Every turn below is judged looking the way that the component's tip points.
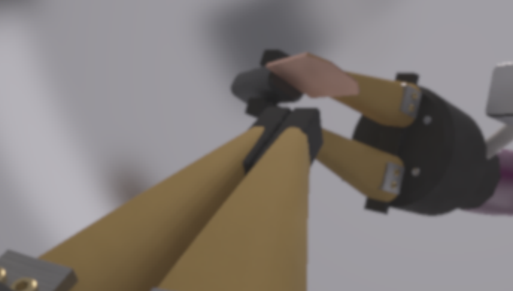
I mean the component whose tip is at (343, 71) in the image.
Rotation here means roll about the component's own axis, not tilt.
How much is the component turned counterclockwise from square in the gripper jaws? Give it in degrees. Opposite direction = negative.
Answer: +13
